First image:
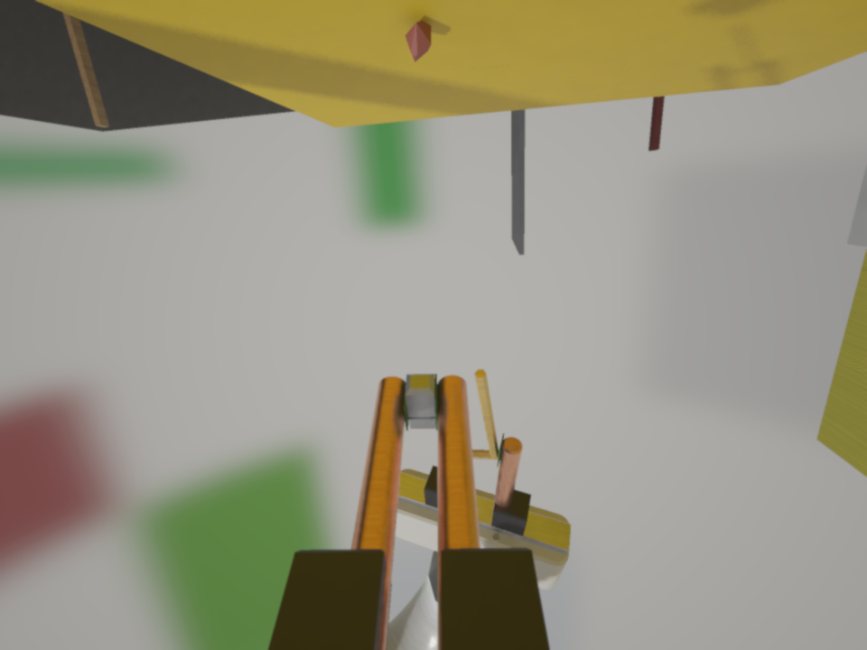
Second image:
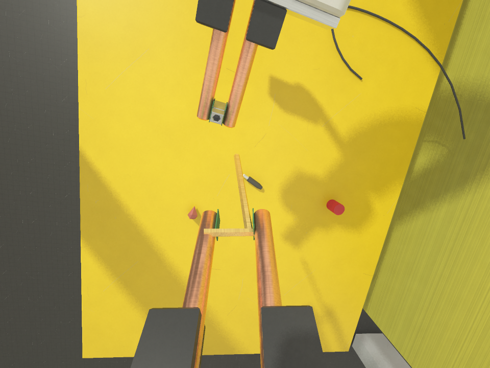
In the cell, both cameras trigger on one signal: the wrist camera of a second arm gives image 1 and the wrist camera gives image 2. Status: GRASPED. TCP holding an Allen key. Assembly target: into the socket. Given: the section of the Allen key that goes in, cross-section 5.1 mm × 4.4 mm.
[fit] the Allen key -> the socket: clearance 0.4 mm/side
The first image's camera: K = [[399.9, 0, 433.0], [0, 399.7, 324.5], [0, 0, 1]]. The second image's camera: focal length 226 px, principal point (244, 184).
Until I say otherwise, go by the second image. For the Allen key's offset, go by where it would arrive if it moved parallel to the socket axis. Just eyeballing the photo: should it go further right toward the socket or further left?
It should go further left.
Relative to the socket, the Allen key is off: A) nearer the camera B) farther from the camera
B
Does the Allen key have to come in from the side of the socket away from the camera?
Yes
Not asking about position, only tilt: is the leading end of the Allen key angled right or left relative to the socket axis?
Left
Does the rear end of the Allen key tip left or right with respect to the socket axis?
Right
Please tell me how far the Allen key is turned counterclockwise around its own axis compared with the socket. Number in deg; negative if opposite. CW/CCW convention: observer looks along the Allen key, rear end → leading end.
8
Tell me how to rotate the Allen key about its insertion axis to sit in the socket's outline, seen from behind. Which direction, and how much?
Clockwise, 8 degrees
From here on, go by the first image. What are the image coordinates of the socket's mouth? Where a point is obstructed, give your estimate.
(423, 418)
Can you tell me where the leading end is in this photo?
(480, 373)
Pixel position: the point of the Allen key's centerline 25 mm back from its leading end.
(485, 404)
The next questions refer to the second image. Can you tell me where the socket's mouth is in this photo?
(216, 118)
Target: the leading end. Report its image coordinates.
(236, 155)
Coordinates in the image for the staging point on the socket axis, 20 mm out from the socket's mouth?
(213, 131)
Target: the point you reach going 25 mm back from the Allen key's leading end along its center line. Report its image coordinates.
(239, 175)
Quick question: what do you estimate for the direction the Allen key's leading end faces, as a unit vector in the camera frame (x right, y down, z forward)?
[-0.12, -0.69, 0.71]
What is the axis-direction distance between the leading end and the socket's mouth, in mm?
6
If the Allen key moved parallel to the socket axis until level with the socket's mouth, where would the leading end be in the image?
(237, 151)
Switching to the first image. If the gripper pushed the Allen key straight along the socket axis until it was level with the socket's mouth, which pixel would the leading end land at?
(480, 364)
